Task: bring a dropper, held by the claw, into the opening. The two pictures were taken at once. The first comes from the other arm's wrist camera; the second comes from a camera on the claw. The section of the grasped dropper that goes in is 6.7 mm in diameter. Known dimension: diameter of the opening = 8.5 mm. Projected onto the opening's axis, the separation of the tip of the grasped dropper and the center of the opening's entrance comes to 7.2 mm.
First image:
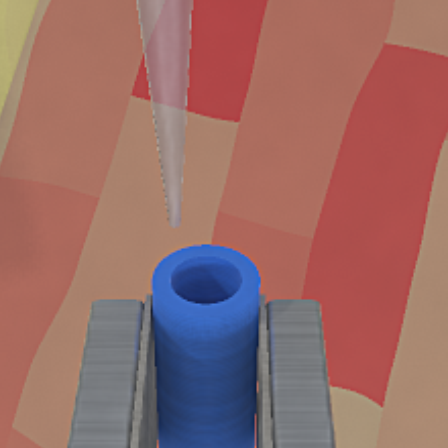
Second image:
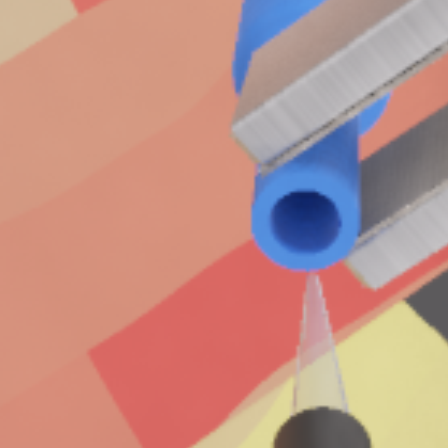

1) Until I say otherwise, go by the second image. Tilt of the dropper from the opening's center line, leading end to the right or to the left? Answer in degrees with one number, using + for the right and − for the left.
-2

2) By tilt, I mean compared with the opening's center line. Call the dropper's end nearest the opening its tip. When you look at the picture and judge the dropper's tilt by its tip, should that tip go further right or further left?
The tip should go further right.

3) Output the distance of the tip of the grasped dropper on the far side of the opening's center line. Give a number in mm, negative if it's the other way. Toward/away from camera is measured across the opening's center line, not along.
4
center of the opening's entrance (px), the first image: [206, 279]
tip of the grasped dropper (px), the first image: [174, 223]
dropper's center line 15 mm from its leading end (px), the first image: [170, 119]
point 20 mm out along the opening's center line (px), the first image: [205, 140]
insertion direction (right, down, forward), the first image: [-0.01, 0.80, 0.60]
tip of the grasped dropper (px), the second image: [312, 278]
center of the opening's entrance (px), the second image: [305, 222]
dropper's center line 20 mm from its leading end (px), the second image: [317, 359]
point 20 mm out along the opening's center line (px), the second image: [300, 299]
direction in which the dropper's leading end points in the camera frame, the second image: [-0.07, -0.48, 0.87]
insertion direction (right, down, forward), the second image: [-0.03, -0.50, 0.87]
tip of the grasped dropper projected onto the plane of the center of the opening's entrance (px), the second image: [314, 251]
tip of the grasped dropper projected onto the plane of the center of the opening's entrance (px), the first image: [175, 270]
